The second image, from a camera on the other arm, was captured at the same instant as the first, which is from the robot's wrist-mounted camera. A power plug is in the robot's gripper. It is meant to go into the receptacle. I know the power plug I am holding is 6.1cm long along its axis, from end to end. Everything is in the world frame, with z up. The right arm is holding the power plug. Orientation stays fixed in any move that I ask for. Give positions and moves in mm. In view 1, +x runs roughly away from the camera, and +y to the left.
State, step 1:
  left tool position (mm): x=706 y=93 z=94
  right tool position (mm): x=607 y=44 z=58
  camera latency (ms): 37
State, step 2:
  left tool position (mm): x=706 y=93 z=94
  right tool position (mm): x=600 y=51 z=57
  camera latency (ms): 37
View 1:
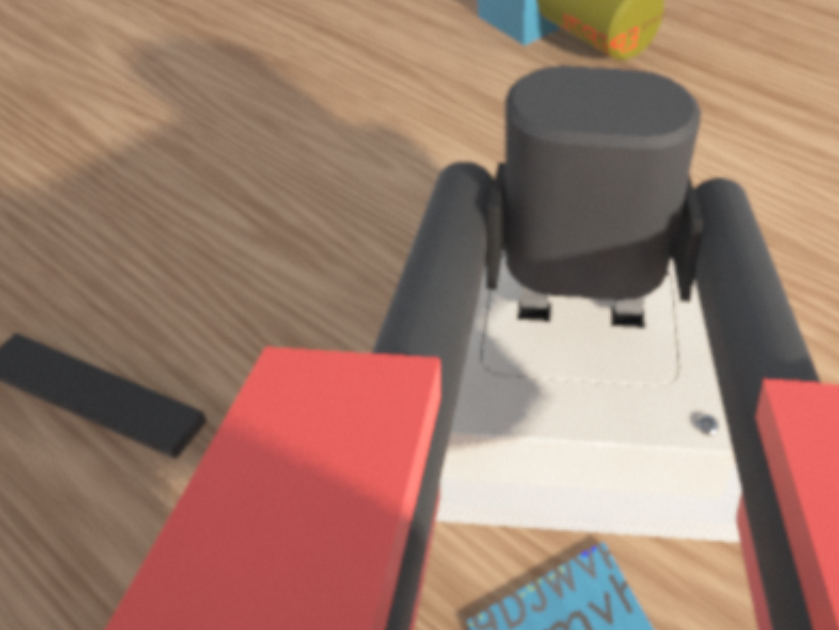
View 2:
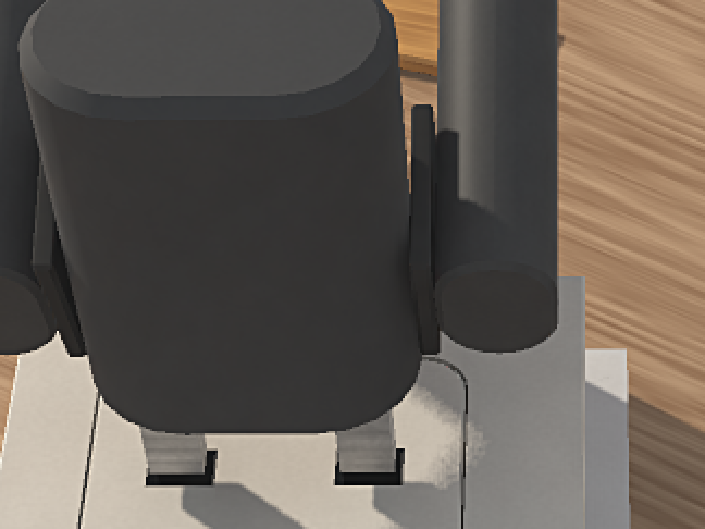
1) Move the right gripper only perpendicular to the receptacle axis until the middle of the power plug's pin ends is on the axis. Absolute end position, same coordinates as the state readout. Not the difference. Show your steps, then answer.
Now at x=600 y=51 z=57
Move by x=-1 y=0 z=0
x: 600 - 1 = 599
y: 51 + 0 = 51
z: 57 + 0 = 57
So: x=599 y=51 z=57
